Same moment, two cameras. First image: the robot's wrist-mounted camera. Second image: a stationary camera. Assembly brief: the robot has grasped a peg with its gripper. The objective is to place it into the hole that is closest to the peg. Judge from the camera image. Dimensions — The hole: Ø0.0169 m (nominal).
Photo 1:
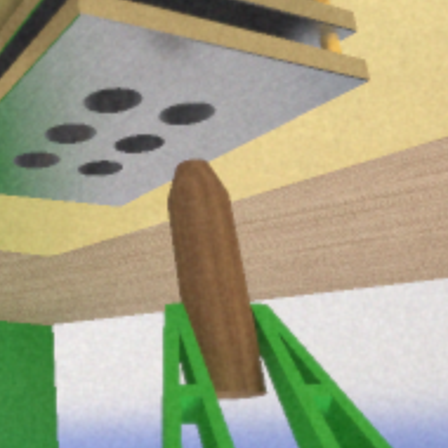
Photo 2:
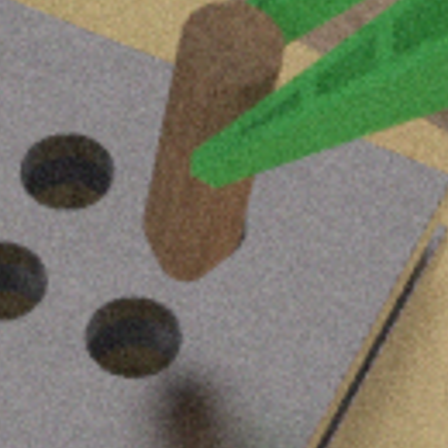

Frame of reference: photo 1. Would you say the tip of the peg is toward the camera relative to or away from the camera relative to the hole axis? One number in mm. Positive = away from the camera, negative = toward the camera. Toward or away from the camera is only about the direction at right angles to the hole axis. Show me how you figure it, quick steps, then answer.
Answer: Photo 1: tip at (192, 166), hole at (186, 114)
Photo 2: tip at (184, 260), hole at (133, 337)
Let g be the gap along the axis, d the offset away from photo 1's camera, and s the offset to the right in photo 1
s ≈ -0.4 mm
In photo 1 it looks 14.5 mm out along the axis: 0.92 g + 0.39 d = 14.5
In photo 2 it looks 8.7 mm across the axis (right is positive): -0.97 d + 0.23 s = 8.7
Solving: g = 19.6 mm, d = -9.1 mm
Final answer: -9.1

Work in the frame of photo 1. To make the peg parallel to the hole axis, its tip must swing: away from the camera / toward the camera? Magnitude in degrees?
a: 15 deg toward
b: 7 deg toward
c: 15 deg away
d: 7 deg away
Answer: b

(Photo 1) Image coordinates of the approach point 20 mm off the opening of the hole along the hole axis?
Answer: (195, 176)

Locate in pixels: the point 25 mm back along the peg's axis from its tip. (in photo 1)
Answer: (206, 252)

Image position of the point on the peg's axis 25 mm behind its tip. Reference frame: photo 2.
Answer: (203, 173)

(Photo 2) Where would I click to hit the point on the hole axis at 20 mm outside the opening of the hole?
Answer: (133, 271)

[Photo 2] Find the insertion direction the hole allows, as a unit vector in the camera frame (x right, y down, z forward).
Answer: [-0.03, 0.56, 0.83]

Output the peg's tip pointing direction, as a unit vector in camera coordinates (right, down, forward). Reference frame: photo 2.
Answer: [-0.15, 0.56, 0.82]

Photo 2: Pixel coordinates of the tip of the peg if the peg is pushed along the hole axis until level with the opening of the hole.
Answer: (183, 325)

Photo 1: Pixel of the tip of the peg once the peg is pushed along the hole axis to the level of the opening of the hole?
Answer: (183, 102)

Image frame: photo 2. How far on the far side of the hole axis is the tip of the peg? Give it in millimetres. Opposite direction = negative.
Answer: 2.5

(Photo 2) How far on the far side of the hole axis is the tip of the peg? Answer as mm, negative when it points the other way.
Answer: 2.5

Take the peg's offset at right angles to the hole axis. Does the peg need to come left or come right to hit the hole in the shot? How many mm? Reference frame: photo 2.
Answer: Left, 8.6 mm
